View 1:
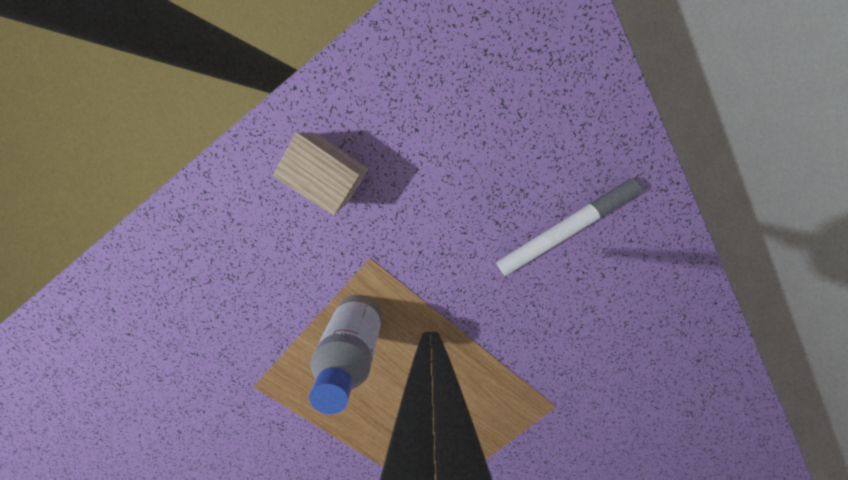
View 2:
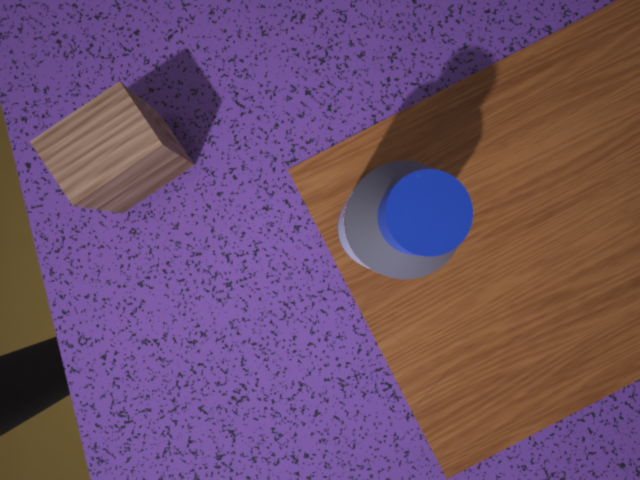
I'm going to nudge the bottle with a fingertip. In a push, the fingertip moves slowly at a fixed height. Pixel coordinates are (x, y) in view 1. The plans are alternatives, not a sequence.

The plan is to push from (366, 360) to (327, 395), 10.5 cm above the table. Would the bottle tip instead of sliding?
Yes.

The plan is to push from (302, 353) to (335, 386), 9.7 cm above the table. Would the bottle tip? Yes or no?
Yes
